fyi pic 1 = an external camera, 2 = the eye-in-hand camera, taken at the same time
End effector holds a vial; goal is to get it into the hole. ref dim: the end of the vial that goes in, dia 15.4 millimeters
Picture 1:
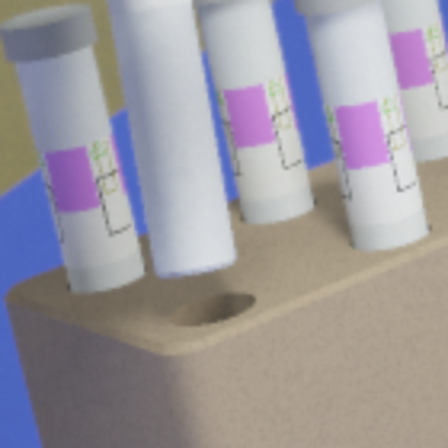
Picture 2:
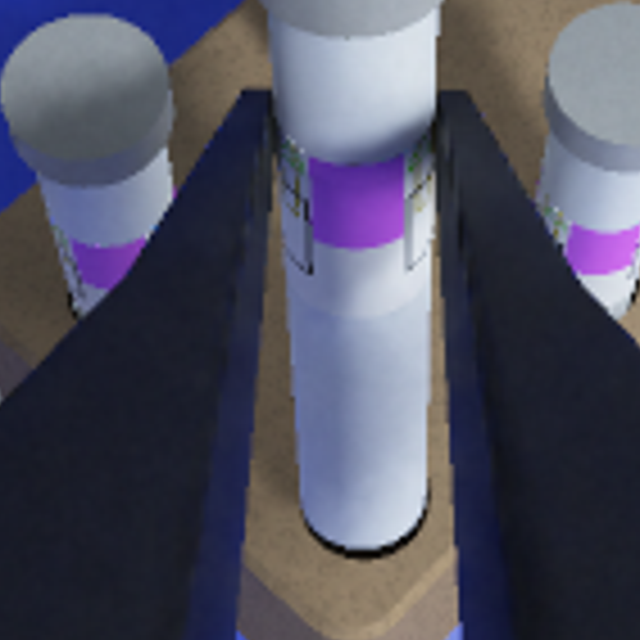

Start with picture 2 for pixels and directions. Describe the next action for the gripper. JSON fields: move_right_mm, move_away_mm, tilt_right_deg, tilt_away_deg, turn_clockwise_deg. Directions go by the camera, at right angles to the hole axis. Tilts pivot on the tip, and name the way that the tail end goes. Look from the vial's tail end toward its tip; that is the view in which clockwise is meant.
{"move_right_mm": 0.1, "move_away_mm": 3.1, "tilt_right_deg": 2, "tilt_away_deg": -12, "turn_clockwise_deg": 0}
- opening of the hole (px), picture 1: (212, 309)
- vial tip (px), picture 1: (196, 270)
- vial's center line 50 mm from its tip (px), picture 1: (151, 11)
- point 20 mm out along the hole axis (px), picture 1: (190, 211)
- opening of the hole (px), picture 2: (364, 495)
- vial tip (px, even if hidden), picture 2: (363, 496)
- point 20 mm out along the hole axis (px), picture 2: (366, 445)
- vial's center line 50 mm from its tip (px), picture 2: (358, 259)
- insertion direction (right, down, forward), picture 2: [-0.05, 0.47, 0.88]
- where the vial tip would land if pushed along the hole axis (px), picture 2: (362, 518)
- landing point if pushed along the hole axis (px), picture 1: (207, 315)
